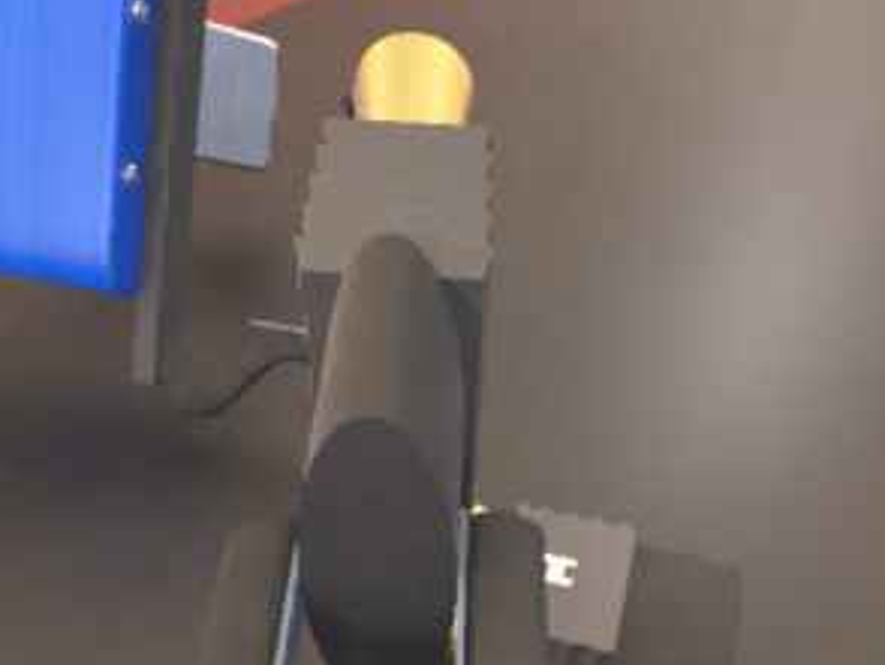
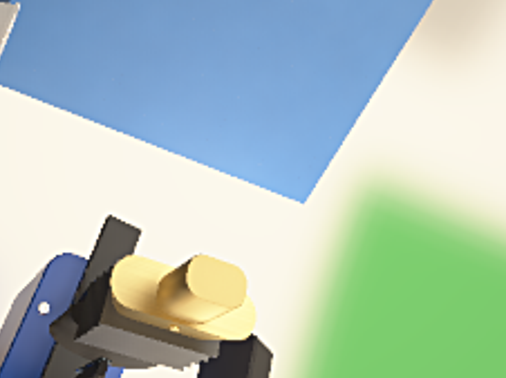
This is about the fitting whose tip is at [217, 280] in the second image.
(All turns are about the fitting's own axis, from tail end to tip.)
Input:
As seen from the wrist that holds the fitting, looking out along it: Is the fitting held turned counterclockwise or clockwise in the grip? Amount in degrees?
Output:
clockwise, 6°
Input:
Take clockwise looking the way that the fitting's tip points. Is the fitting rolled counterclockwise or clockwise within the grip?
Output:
clockwise
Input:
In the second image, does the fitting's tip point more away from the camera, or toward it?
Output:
toward
